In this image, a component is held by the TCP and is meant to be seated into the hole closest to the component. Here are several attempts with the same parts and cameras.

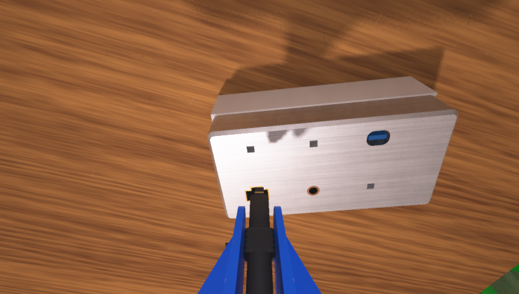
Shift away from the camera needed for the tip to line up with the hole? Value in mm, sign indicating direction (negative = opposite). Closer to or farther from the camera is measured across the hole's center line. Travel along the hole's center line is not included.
-3.5
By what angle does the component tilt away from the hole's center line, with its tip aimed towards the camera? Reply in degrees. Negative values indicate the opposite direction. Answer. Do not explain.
0
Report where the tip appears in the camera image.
(259, 190)

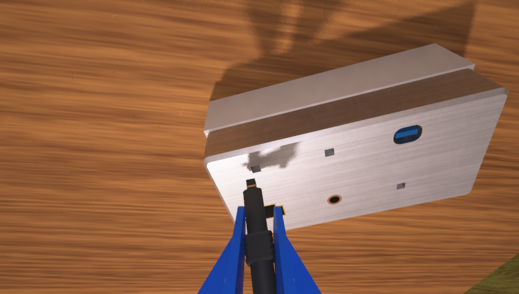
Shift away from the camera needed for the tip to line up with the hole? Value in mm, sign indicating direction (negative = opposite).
-1.1
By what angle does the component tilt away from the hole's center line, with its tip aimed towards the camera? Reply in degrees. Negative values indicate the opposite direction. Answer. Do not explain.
+14
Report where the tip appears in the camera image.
(251, 181)

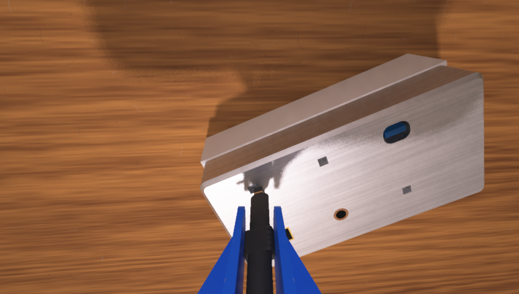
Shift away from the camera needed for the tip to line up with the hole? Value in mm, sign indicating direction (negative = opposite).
-0.6
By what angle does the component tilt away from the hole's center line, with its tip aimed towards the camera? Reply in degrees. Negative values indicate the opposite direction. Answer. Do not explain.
+6
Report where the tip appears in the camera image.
(259, 190)

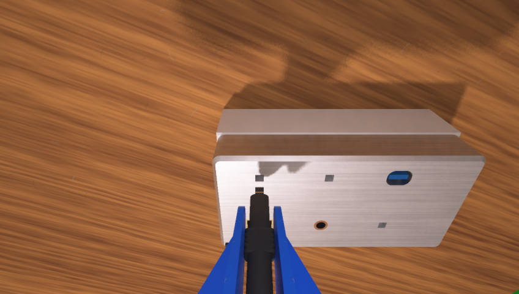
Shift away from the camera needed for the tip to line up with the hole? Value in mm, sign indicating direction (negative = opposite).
0.0
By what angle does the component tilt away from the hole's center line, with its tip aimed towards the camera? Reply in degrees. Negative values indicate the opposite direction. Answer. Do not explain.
0
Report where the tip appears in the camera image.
(259, 190)

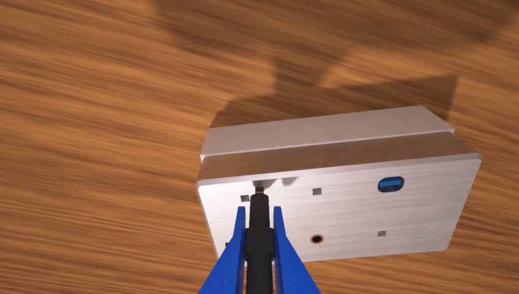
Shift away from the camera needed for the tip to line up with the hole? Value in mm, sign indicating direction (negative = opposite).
+5.7
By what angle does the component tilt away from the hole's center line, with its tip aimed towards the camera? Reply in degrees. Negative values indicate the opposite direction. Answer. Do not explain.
+1
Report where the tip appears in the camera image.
(259, 190)
